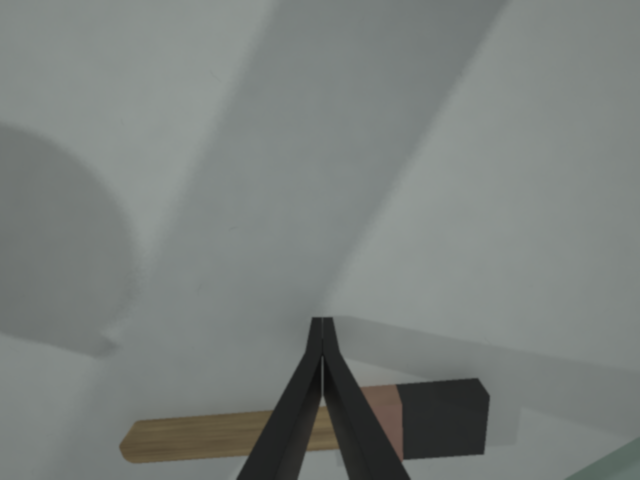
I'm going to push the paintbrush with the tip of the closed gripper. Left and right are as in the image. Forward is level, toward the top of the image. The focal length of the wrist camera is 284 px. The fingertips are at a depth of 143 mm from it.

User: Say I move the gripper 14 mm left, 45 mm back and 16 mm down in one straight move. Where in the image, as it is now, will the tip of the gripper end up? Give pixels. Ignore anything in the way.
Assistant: (299, 382)

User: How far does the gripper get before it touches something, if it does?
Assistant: About 13 mm
